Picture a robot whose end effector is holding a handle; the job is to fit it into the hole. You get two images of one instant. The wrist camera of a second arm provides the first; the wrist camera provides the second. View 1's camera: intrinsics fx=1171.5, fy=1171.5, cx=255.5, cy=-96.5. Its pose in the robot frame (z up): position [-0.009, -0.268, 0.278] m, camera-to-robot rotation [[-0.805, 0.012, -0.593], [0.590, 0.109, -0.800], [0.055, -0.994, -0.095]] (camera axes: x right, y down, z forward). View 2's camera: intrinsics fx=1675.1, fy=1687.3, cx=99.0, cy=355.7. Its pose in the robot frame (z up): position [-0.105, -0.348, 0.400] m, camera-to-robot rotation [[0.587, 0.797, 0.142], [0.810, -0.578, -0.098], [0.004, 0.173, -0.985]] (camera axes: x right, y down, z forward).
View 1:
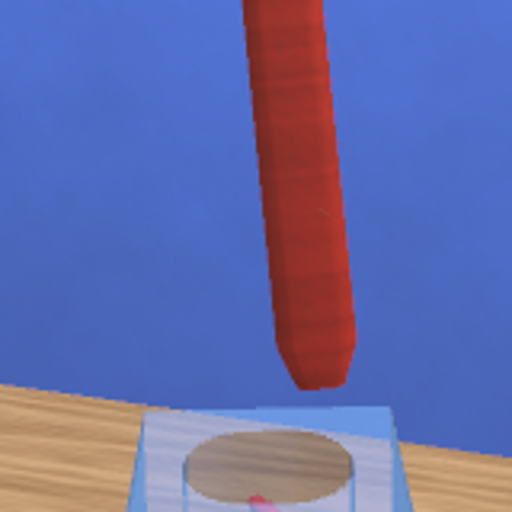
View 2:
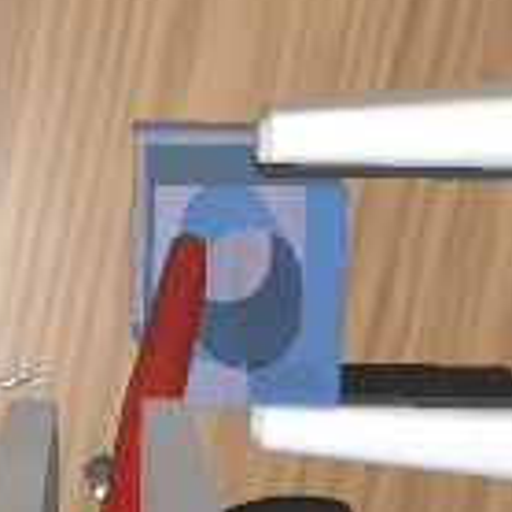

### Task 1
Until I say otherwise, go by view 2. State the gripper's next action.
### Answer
Tilt the handle's tail end 7° right and 4° up in the image, pivoting on its leading end. Move the handle 7 mm right and 5 mm down in the image. Then guide it straight in.
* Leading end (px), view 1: [320, 384]
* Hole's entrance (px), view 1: [268, 465]
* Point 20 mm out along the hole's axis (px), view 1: [263, 257]
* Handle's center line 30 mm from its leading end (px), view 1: [290, 81]
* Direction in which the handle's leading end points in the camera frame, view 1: [0.10, 0.99, -0.03]
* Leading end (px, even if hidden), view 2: [189, 259]
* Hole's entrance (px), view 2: [248, 300]
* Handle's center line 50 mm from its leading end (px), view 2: [148, 428]
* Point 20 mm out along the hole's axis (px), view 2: [265, 344]
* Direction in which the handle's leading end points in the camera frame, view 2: [0.12, -0.32, 0.94]
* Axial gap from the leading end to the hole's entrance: 4 mm
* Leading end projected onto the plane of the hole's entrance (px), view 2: [187, 252]
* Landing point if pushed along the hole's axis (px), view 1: [321, 425]
